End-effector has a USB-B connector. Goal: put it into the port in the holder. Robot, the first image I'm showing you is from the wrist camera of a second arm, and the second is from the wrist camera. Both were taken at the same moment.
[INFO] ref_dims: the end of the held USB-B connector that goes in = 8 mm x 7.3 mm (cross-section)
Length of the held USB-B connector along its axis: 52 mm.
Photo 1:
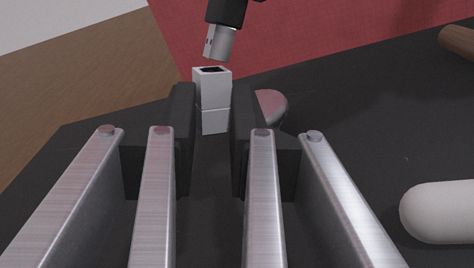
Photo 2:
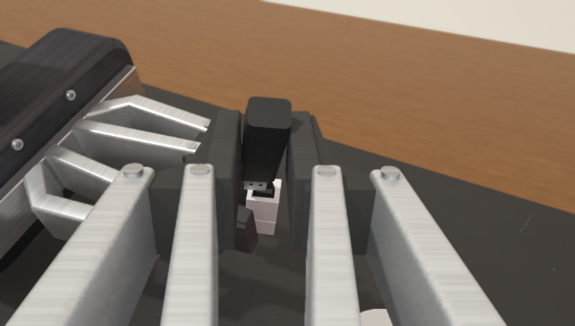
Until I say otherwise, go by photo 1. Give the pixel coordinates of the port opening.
x=211, y=69
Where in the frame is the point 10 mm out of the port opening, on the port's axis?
x=210, y=42
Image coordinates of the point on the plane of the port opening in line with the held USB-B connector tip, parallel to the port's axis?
x=214, y=71
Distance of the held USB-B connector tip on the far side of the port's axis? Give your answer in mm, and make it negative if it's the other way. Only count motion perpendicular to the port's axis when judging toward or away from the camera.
-3.7
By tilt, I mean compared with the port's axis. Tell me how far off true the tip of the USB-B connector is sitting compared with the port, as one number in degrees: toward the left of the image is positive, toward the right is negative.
14°
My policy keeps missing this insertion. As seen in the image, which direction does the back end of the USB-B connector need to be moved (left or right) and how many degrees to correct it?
Left, 14 degrees
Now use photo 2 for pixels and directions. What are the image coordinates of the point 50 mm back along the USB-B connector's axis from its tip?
x=268, y=116
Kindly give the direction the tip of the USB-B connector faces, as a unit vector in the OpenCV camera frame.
[-0.14, 0.41, 0.90]
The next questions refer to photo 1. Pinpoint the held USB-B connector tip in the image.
x=214, y=59
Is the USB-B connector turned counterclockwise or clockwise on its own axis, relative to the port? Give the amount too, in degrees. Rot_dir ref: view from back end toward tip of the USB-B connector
counterclockwise, 6 deg
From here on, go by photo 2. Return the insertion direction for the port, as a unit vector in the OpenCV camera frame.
[-0.11, 0.65, 0.76]
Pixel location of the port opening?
x=264, y=189
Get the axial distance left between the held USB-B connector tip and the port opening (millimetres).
4.4 mm
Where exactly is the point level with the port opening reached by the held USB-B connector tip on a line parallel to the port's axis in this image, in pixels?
x=254, y=188
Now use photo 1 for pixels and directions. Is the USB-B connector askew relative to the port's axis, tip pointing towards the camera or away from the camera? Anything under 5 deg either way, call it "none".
towards
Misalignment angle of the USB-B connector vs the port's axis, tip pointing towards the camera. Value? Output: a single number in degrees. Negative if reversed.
8
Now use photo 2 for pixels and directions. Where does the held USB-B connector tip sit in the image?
x=254, y=181
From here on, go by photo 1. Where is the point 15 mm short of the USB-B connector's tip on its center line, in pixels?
x=224, y=17
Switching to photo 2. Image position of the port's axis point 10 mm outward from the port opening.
x=266, y=173
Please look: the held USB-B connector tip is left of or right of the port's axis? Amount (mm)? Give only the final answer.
left, 3.9 mm
